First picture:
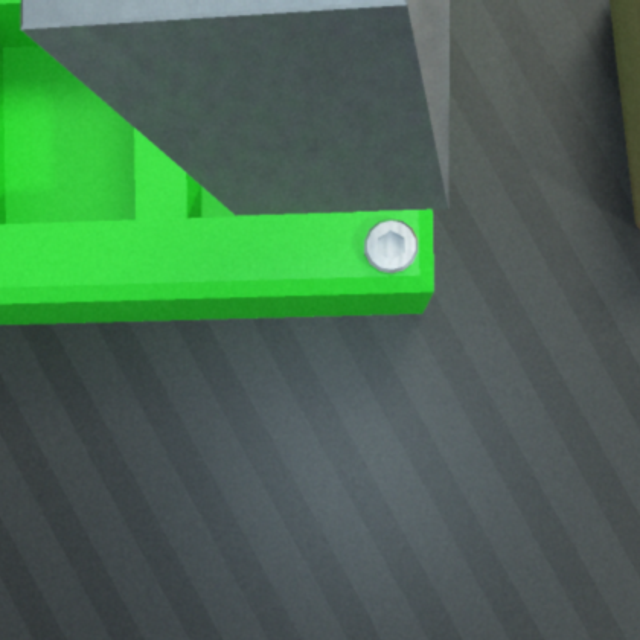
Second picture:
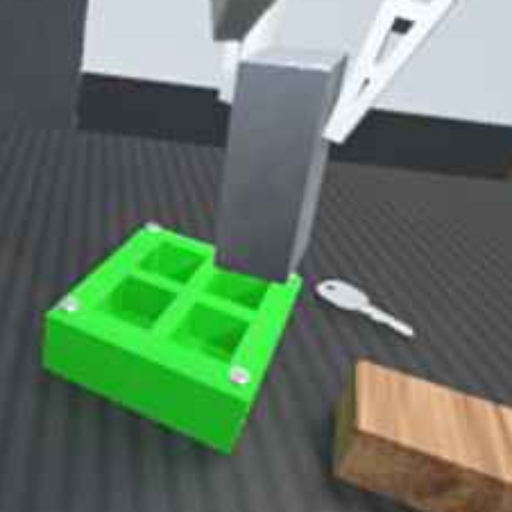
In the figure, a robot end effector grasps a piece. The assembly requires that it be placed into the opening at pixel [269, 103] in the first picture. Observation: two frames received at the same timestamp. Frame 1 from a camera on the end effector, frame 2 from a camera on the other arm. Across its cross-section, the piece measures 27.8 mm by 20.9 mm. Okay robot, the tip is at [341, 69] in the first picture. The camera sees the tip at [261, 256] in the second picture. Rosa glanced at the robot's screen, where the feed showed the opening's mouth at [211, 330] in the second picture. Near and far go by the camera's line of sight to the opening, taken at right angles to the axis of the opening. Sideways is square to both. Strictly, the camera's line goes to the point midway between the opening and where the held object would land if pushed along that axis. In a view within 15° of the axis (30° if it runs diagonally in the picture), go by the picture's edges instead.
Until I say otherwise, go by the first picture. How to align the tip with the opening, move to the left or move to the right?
left

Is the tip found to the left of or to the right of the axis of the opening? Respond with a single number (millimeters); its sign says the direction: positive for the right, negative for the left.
+8.4

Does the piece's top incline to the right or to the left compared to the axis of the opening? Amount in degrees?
left, 6.7°

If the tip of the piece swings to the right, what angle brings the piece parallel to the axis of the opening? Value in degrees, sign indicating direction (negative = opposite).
-6.7

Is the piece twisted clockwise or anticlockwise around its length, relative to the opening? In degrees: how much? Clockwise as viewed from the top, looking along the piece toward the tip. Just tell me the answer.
clockwise, 1.3°

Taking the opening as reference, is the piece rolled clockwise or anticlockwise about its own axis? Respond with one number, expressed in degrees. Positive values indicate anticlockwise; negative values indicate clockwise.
-1.3

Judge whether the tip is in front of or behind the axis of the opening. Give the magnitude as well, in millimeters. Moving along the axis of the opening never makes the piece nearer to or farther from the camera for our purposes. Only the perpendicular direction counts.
in front, 8.9 mm

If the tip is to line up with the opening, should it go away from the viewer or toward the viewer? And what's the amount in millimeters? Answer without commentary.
away, 8.9 mm
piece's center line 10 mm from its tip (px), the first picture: [327, 36]
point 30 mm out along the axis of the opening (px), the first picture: [250, 20]
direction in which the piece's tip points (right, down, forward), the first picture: [0.19, -0.01, 0.98]
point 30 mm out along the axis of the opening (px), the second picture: [232, 256]
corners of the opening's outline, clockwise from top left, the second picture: [195, 300], [252, 321], [229, 365], [166, 339]
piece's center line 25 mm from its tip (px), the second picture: [275, 176]
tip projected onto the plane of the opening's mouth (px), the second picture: [230, 353]
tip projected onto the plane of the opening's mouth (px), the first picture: [343, 162]

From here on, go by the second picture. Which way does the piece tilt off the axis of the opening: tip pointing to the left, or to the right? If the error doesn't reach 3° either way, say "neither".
right

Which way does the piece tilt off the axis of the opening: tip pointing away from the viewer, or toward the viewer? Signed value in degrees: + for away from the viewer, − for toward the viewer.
-0.3

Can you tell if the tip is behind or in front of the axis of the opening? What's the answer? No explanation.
in front

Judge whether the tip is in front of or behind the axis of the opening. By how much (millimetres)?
in front, 9.1 mm
